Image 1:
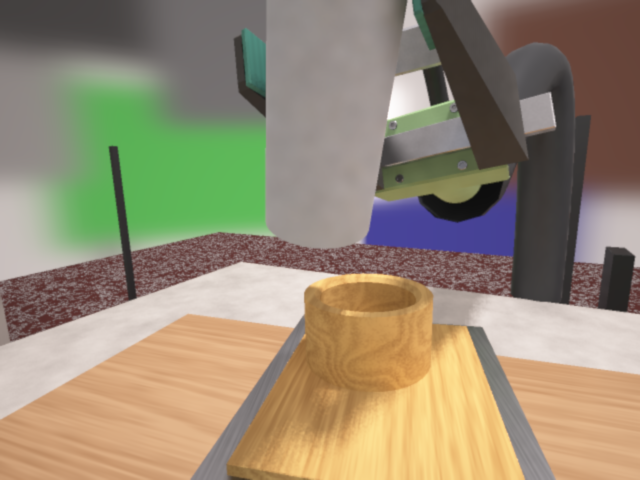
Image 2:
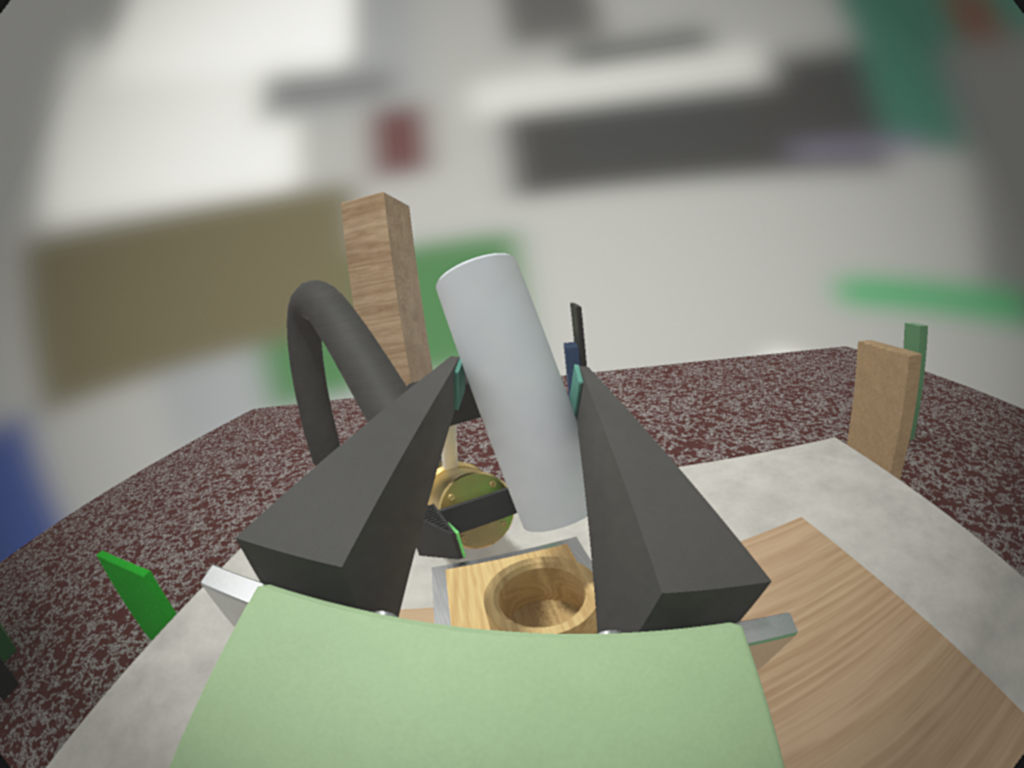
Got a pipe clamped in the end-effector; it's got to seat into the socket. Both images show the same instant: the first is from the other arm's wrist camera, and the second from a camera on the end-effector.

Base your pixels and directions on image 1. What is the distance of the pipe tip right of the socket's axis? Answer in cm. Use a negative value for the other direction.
-1.82
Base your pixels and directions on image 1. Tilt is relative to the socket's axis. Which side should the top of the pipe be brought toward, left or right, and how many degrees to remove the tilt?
Left, 7°
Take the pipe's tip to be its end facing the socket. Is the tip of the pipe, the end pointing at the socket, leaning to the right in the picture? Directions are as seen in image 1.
No
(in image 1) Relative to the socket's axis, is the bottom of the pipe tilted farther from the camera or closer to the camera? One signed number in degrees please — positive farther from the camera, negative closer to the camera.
19
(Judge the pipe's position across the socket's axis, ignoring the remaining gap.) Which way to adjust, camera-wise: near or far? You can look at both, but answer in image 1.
Far.
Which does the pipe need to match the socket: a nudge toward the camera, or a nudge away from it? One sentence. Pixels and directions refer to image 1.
It needs a nudge away from the camera.
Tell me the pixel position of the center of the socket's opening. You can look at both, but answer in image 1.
(367, 291)
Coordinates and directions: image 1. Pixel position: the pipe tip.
(317, 221)
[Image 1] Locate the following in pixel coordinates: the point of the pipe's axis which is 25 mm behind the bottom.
(323, 151)
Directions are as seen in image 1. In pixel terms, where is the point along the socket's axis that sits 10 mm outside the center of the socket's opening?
(367, 267)
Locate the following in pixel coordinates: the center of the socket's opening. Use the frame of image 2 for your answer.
(541, 592)
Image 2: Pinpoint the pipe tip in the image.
(563, 511)
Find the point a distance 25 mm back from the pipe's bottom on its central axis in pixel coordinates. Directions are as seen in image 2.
(543, 458)
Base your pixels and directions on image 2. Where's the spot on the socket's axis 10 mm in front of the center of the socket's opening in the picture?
(539, 575)
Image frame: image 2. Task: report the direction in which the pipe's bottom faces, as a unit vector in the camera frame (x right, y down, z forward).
[0.34, 0.94, -0.03]
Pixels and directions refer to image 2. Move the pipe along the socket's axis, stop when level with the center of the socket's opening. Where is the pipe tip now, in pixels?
(567, 564)
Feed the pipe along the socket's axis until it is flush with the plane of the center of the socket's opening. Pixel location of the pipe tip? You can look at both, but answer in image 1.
(319, 301)
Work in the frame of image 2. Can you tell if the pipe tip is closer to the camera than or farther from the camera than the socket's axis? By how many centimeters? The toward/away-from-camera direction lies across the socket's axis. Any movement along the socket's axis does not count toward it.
1.72 cm farther
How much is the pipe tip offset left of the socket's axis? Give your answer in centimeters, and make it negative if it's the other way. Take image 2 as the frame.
-1.26
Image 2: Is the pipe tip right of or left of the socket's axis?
Right
